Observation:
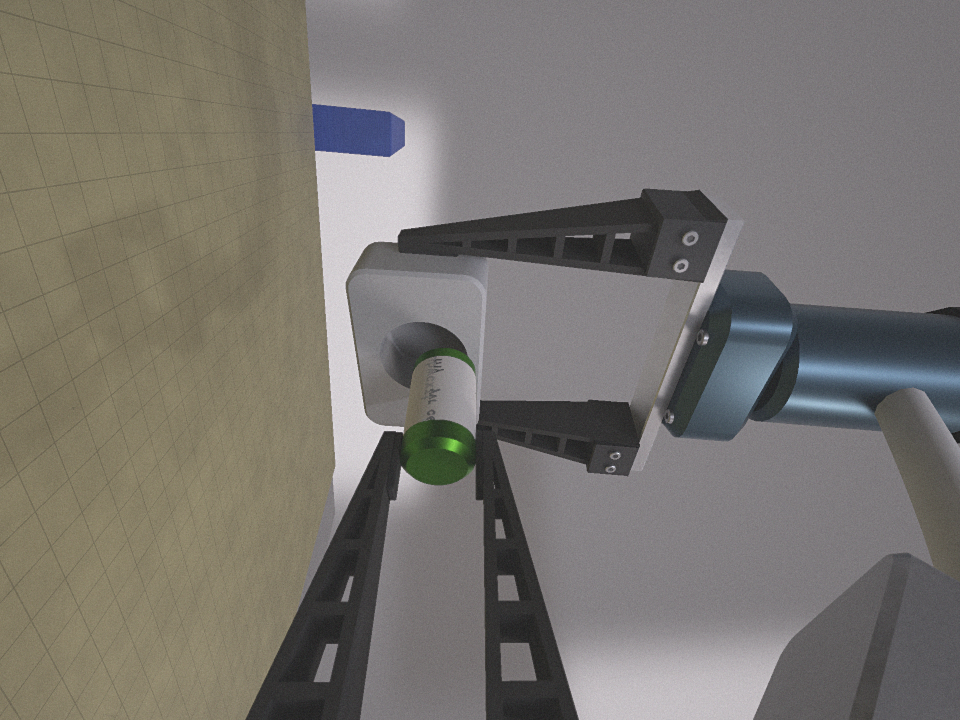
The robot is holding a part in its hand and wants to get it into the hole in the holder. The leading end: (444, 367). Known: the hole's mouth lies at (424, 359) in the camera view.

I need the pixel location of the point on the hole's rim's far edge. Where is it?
(418, 391)
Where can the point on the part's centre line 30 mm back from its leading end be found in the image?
(439, 438)
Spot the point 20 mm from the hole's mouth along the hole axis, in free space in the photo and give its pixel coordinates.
(414, 400)
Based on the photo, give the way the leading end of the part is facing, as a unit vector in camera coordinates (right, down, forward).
[-0.01, -0.65, 0.76]
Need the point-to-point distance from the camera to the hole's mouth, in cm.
15.2 cm
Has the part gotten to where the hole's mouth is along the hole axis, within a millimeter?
yes
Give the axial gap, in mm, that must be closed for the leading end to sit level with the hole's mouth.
1.0 mm
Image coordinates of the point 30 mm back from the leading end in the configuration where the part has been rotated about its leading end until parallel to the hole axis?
(433, 435)
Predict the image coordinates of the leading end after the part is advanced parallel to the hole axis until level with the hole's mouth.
(445, 365)
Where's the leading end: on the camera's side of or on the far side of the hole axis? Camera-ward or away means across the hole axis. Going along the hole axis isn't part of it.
far side
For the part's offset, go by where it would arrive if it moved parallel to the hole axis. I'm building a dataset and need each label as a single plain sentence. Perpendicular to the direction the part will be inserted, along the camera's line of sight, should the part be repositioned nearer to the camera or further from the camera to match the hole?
It should be repositioned nearer to the camera.
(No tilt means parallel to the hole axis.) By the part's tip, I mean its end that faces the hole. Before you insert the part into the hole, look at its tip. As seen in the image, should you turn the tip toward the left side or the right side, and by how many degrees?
The right side, 4 degrees
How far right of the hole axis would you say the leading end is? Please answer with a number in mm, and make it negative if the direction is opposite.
+7.3
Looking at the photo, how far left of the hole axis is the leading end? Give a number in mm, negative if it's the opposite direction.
-7.3
